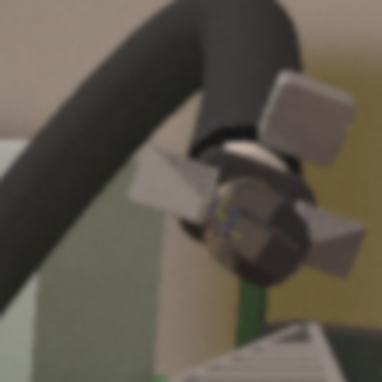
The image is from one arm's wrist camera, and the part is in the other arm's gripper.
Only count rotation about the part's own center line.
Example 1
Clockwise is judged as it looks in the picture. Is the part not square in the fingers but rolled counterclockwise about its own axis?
no
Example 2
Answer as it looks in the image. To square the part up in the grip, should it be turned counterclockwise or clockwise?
counterclockwise
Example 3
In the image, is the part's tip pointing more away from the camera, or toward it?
toward
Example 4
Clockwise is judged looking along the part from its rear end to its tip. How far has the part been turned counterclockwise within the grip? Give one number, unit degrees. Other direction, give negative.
14
